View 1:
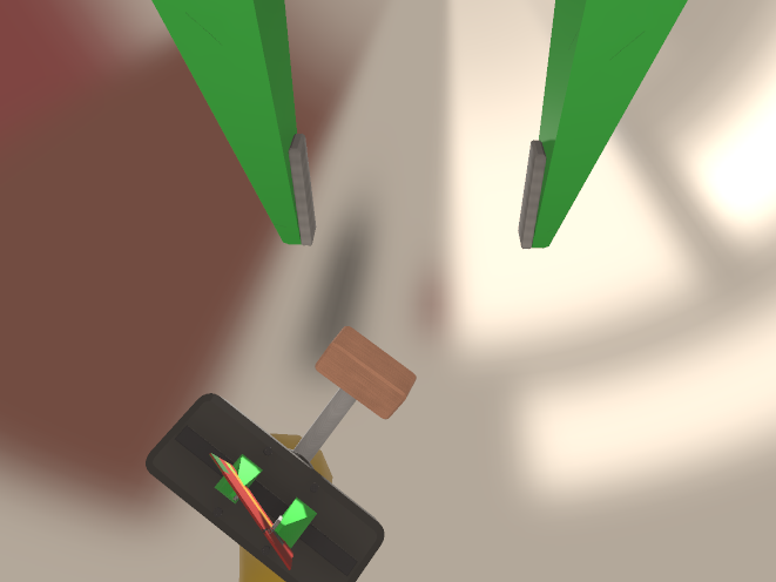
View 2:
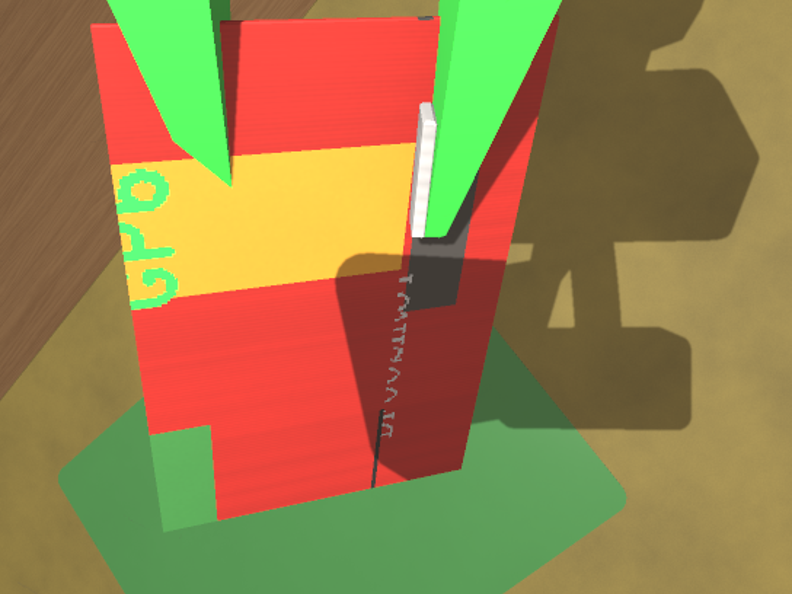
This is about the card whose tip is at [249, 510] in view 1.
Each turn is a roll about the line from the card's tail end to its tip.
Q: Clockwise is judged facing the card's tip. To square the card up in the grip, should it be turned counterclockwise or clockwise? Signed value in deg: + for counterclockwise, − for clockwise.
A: 15
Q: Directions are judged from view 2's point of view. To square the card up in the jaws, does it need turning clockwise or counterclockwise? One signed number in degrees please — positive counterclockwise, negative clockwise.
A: -15
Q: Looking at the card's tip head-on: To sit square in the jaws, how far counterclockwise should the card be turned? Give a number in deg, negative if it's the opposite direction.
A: 15
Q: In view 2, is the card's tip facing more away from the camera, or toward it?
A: away
